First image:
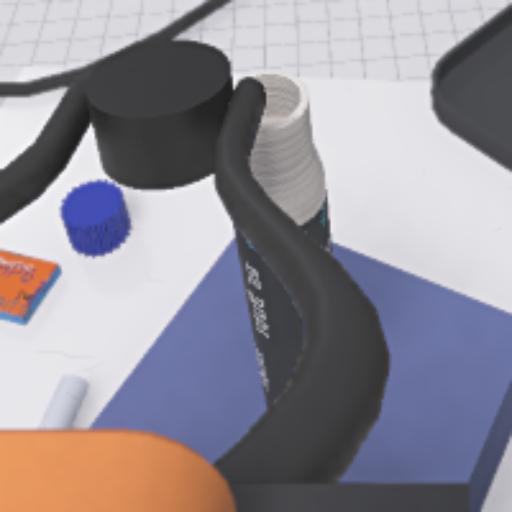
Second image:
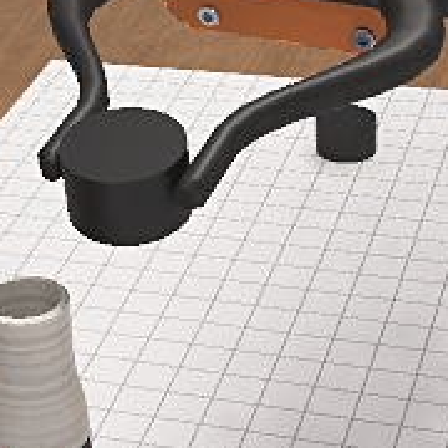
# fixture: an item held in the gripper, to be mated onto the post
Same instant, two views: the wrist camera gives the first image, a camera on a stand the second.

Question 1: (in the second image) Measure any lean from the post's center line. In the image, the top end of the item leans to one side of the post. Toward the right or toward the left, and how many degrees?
Toward the left, 3.6°
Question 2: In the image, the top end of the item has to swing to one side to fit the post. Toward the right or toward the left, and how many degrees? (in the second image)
Toward the right, 3.6°
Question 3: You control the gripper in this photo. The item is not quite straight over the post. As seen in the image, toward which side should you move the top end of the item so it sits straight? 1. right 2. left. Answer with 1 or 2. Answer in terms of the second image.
1
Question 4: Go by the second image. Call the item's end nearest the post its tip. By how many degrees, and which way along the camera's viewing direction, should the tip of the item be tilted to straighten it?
9.8° toward the camera
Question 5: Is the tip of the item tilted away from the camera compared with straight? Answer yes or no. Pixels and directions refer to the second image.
yes
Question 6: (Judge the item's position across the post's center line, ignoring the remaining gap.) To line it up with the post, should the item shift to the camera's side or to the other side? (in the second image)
the camera's side
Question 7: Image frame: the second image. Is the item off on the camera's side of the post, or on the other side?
the other side
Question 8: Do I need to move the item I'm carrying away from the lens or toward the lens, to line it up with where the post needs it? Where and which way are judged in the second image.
I need to move it toward the lens.
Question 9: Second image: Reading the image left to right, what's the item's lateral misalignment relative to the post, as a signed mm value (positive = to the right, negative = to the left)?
+20.2 mm
